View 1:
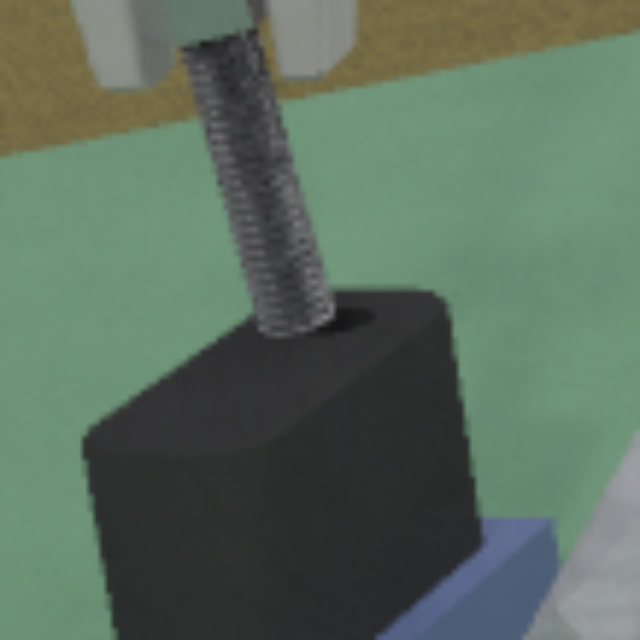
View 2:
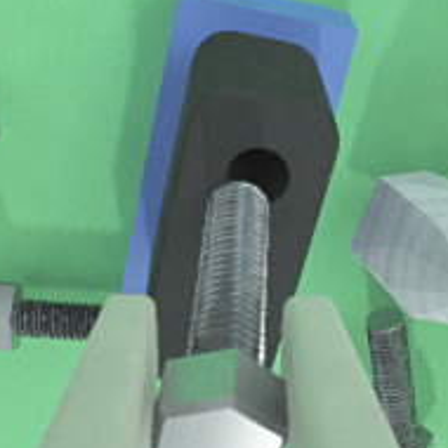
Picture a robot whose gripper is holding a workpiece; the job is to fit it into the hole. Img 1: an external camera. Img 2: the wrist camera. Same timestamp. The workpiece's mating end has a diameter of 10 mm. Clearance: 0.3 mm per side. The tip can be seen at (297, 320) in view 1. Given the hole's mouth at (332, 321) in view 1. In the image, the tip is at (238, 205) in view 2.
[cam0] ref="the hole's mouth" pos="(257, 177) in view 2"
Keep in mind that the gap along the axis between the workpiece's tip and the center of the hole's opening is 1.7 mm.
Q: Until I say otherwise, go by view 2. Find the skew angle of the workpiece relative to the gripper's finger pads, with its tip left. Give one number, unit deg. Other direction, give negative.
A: -4
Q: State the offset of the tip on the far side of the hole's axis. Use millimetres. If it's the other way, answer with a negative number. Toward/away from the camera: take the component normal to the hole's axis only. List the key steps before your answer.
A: View 2: tip at (238, 205), hole at (257, 177)
View 1: tip at (297, 320), hole at (332, 321)
Let g be the gap along the axis, d the offset away from view 2's camera, and s the offset to the right in view 2
s ≈ -3.4 mm
In view 2 it looks 4.3 mm out along the axis: 0.44 g + 0.9 d + 0.03 s = 4.3
In view 1 it looks 0.7 mm out along the axis: 0.96 g - 0.28 d - 0.07 s = 0.7
Solving: g = 1.7 mm, d = 4.1 mm
=> 4.1
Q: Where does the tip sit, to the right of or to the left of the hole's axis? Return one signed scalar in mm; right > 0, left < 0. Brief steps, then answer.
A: Tip at (238, 205), hole at (257, 177)
Gap along the axis ≈ 1.7 mm
Pushed straight in, it lands at (238, 200)
Its miss has a component of 20.9 px left
Scale that way ≈ 6.13 px/mm
Offset = 20.9 / 6.13 = 3.4 mm
=> -3.4
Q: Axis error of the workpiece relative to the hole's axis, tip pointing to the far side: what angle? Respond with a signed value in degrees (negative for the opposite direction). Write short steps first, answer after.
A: If it were straight, the workpiece would be seen about 28° from end-on
It's seen about 35° from end-on
Its tail end leans 35 - 28 = 7° to the far side, so its tip points to the near side
=> -7
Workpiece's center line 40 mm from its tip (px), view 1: (215, 26)
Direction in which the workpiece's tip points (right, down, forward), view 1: [0.17, 0.87, 0.47]
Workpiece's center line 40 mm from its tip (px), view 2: (222, 388)
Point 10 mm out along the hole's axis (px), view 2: (260, 206)
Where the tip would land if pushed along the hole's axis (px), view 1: (299, 333)
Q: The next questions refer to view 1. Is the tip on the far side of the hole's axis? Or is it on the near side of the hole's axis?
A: Near side
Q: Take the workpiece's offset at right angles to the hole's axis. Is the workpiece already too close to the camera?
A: Yes
